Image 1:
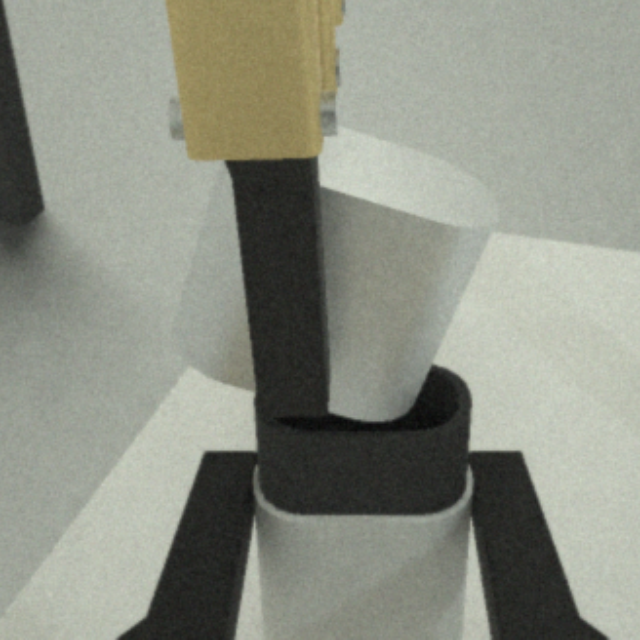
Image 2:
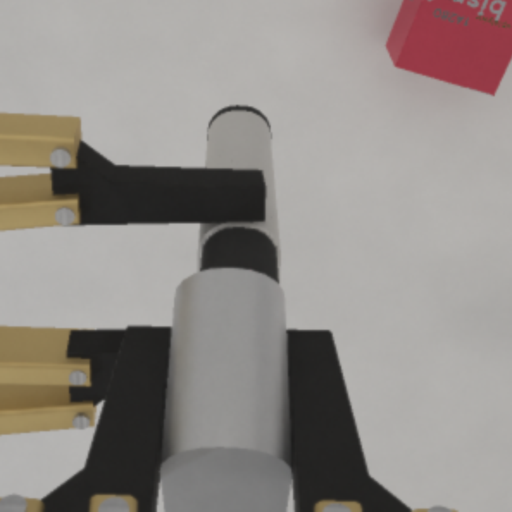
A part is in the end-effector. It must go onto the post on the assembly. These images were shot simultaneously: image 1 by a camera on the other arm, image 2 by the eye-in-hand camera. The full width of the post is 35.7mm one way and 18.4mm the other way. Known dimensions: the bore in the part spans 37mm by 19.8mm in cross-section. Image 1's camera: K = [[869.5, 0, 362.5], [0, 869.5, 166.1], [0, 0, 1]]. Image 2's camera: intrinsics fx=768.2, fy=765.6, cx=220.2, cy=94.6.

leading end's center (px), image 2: [229, 322]
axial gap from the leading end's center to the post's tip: 10 mm
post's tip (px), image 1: [362, 397]
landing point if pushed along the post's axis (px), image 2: [229, 294]
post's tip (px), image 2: [238, 332]
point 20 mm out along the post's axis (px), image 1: [362, 293]
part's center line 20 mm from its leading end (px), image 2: [227, 414]
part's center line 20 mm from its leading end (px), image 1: [335, 251]
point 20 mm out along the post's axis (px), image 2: [238, 397]
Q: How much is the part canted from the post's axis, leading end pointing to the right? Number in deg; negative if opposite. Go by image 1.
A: -19
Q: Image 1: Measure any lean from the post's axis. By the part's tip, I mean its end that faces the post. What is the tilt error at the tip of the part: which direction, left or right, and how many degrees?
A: Left, 19°
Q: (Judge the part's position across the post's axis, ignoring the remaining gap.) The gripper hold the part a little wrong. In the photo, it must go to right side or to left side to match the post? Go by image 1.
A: Right side
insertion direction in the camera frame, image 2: [0.02, -0.39, 0.92]
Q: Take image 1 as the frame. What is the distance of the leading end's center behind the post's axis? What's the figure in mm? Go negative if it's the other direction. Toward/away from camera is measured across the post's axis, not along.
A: -2
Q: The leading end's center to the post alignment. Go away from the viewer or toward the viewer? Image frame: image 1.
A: away
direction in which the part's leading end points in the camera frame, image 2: [0.03, -0.66, 0.75]
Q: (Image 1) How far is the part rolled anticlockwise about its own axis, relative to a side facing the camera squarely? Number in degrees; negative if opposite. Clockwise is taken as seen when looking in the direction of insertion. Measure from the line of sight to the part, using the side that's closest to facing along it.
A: 9
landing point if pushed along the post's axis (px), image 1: [297, 405]
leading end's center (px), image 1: [296, 356]
